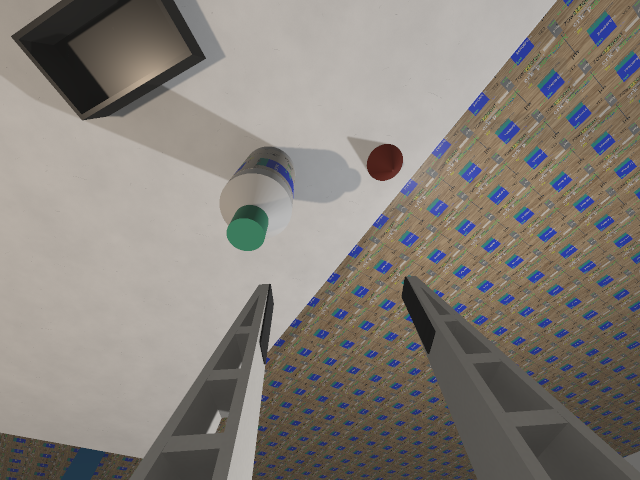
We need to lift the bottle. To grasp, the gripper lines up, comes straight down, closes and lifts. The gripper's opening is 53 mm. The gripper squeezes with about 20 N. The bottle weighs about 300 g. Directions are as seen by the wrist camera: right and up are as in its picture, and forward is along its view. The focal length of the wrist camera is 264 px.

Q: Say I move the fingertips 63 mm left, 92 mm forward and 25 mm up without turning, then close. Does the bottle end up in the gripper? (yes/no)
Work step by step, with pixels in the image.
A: Open fingertips: [210, 235] and [281, 232]
Their height above the table: 161 mm
Way in: clear.
The fingers overlap it by 4 mm from their tips.
Width at the pads: 27 mm
Once gripped, the pads press on it head-on.
Weight: about 300 g
Center of mass: [263, 190], 1 mm horizontally from the middle of where it's gripped
The pads can hold that.
Answer: yes

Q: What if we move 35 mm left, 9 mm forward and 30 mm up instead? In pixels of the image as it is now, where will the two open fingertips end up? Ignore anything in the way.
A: [196, 221] and [318, 215]
